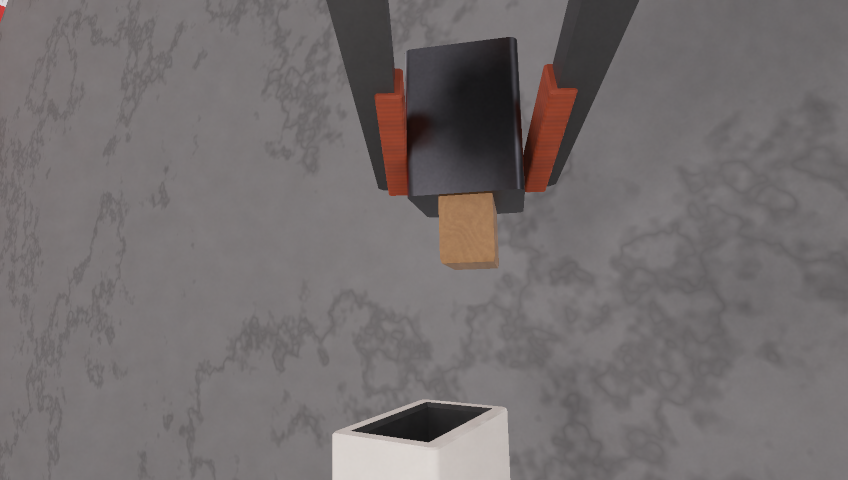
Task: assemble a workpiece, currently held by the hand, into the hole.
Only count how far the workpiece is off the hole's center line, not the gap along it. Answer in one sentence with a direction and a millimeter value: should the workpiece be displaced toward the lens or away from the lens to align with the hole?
It should be displaced 13.2 mm toward the lens.

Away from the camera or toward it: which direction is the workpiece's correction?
Toward the camera.

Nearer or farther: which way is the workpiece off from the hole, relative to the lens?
Farther

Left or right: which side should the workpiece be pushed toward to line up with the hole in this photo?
left

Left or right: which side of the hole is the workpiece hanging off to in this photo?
right
